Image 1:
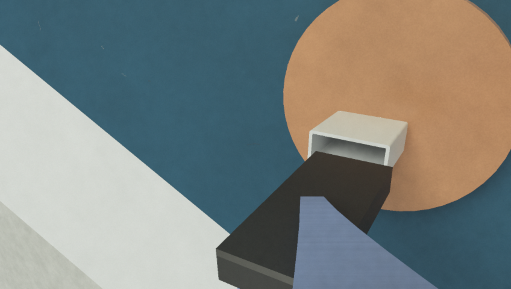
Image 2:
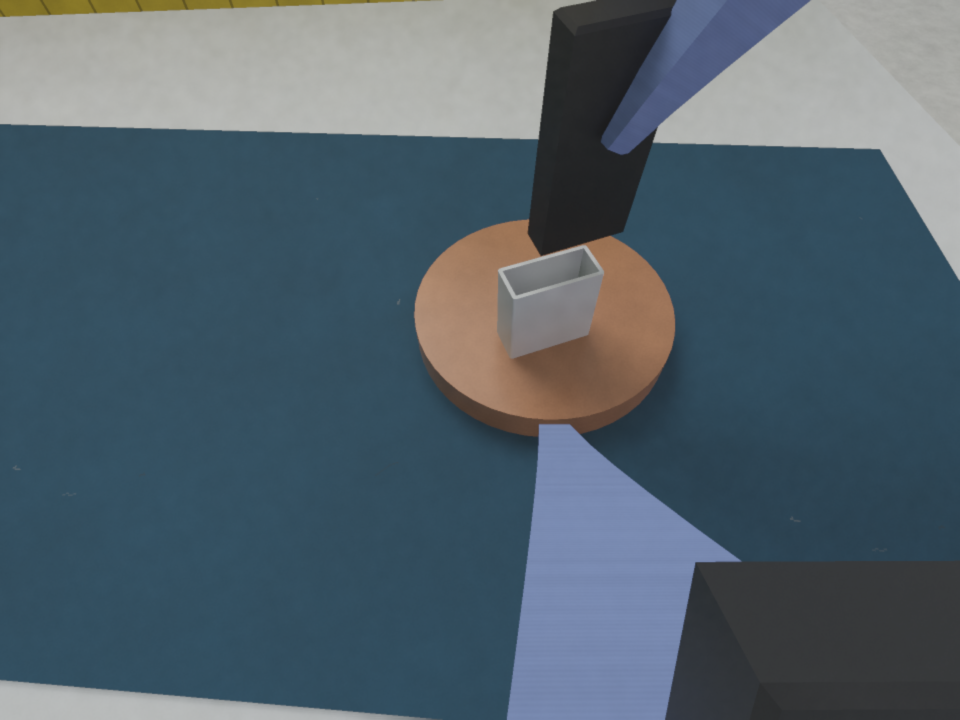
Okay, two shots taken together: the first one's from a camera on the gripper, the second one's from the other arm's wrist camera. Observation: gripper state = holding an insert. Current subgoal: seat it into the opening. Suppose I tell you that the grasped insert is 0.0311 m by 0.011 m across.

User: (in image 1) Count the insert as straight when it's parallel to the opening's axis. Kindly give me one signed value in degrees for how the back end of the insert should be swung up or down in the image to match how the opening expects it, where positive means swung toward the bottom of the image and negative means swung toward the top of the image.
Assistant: -4°

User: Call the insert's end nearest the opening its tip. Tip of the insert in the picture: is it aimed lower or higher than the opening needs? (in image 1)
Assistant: higher
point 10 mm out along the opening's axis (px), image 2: (553, 250)
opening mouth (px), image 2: (551, 271)
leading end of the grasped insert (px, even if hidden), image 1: (352, 169)

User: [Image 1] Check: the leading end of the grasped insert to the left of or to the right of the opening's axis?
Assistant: right

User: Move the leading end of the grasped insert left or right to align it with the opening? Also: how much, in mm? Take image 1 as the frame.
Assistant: left, 8 mm
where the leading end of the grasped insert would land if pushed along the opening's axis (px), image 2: (569, 265)
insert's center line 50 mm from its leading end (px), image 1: (299, 238)
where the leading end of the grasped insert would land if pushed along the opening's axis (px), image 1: (363, 157)
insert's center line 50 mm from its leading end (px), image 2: (605, 98)
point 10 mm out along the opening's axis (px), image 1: (338, 162)
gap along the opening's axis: 14 mm
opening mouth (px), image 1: (346, 154)
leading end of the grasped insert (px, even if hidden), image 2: (574, 235)
